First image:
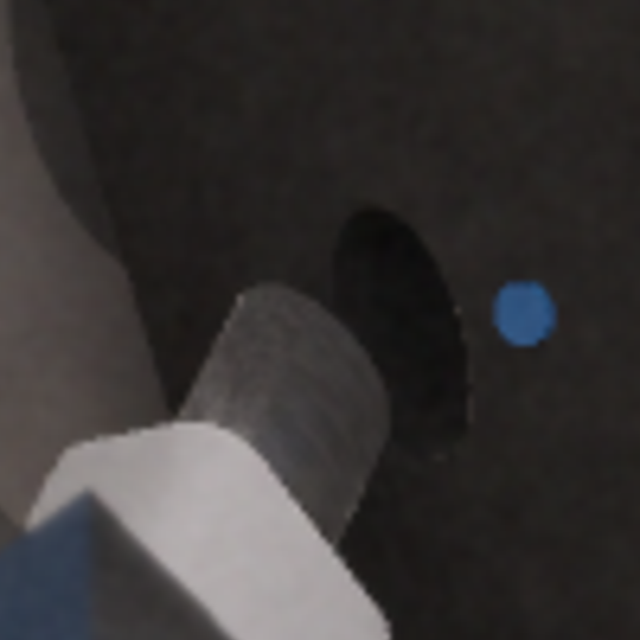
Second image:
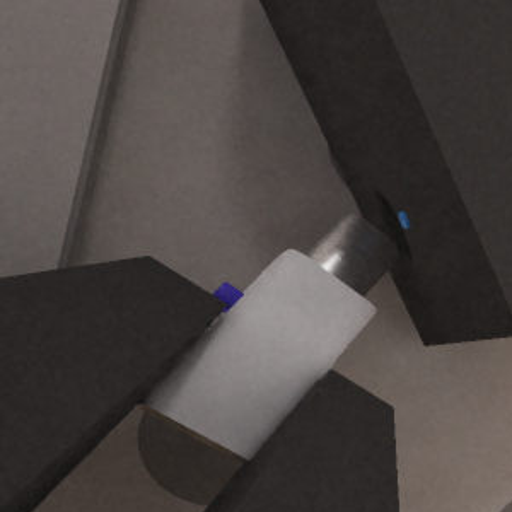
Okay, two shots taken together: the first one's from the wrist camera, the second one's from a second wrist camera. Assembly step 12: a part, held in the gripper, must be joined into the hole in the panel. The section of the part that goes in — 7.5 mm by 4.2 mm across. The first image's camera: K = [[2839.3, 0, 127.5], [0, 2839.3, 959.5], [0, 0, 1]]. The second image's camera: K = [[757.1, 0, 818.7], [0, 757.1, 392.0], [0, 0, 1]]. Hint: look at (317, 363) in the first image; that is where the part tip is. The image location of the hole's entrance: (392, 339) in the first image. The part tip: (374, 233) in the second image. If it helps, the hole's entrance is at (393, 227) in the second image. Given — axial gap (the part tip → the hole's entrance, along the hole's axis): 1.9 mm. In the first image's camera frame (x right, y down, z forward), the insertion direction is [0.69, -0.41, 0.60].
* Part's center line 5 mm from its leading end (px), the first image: (263, 473)
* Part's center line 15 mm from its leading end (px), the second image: (290, 326)
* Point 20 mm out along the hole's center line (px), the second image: (203, 278)
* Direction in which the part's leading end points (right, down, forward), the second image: [0.38, -0.81, 0.45]
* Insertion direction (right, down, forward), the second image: [0.69, -0.41, 0.60]
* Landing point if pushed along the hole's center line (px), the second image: (390, 229)
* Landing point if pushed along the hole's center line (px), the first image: (354, 346)
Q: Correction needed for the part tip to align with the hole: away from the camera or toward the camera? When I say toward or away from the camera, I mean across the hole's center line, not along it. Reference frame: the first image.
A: Toward
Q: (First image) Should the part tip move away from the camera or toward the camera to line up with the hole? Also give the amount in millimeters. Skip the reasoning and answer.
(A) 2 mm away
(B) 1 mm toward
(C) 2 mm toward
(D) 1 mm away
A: C
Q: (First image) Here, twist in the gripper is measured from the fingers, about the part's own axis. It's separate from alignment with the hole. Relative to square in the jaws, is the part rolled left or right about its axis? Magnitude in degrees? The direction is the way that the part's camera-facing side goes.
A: 6° right
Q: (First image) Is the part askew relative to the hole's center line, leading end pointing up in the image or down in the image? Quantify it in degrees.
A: 31° up
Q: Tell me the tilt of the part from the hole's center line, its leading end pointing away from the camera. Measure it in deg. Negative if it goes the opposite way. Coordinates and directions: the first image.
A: 2
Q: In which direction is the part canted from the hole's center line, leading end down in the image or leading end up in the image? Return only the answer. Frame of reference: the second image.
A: Up
